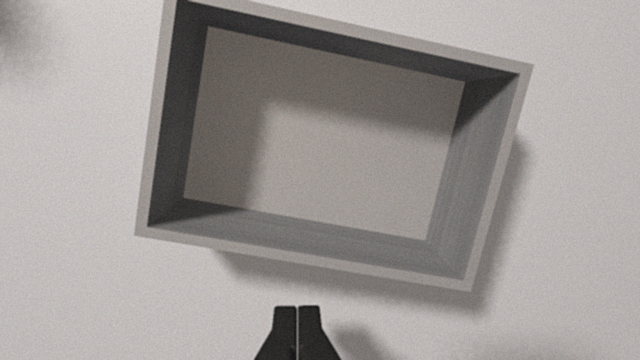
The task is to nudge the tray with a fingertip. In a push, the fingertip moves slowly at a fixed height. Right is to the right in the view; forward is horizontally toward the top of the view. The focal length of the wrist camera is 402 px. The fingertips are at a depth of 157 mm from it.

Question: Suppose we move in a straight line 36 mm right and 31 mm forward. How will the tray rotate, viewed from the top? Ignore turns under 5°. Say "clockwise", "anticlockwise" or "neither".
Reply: anticlockwise

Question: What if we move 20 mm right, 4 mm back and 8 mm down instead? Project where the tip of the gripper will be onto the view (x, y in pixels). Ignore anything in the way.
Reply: [346, 314]
